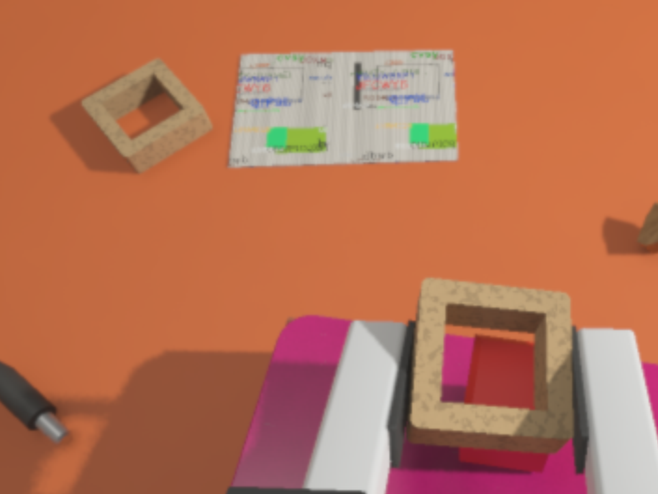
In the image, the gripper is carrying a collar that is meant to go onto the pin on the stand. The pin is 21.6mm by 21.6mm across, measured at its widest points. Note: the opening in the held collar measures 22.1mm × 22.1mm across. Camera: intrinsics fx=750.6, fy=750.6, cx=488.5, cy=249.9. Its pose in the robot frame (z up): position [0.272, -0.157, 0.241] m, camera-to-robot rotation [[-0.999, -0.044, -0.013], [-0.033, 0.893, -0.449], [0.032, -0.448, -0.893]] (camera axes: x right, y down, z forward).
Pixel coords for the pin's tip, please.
[515, 379]
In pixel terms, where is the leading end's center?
[485, 374]
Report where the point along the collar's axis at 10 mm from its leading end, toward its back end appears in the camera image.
[494, 358]
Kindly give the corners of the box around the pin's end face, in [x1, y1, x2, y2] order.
[471, 338, 556, 421]
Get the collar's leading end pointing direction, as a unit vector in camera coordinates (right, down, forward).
[-0.18, 0.49, 0.85]
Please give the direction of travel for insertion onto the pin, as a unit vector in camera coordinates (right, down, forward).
[-0.04, 0.53, 0.85]
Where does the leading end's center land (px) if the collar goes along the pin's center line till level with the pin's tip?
[485, 382]
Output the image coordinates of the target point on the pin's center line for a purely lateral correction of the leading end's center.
[516, 370]
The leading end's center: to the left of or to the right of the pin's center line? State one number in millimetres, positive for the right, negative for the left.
-7
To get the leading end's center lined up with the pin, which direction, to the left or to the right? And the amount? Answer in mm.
7 mm right
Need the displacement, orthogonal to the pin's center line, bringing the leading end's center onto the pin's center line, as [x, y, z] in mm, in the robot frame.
[-6.8, -1.3, -0.2]
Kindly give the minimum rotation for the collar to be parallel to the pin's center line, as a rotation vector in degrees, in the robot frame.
[2, 8, 1]
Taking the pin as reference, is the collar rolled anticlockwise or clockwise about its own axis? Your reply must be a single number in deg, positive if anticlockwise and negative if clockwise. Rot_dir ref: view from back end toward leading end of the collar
6.5
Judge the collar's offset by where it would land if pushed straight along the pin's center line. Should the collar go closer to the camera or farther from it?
Farther
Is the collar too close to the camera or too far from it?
Too close
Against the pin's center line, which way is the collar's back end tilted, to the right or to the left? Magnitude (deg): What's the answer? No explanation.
8.2 deg right
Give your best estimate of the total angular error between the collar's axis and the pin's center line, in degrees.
8.2
